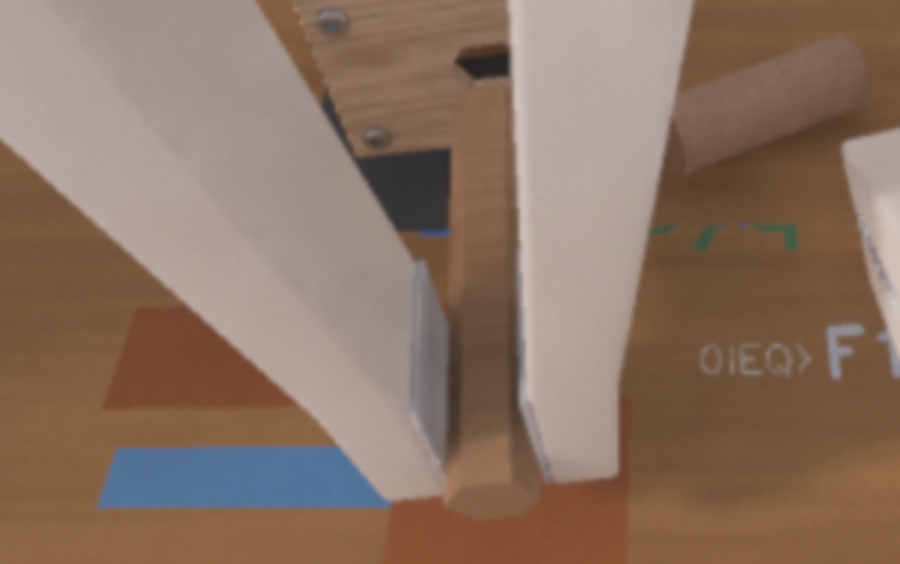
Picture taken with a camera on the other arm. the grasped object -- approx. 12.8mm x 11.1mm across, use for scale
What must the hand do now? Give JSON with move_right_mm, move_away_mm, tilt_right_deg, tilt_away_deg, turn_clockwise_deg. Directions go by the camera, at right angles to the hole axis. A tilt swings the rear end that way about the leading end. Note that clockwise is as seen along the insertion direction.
{"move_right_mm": -0.3, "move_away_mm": 0.0, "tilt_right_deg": 0, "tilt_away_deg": 0, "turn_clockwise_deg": 0}
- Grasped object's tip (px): [490, 108]
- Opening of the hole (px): [488, 71]
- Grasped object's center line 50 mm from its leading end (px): [491, 366]
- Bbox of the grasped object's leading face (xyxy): [454, 83, 526, 131]
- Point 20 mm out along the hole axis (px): [488, 158]
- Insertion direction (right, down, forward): [-0.08, -0.80, 0.60]
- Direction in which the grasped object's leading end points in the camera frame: [-0.08, -0.80, 0.60]
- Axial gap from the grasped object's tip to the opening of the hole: 8.9 mm
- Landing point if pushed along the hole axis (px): [490, 71]
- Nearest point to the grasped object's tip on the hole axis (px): [488, 108]
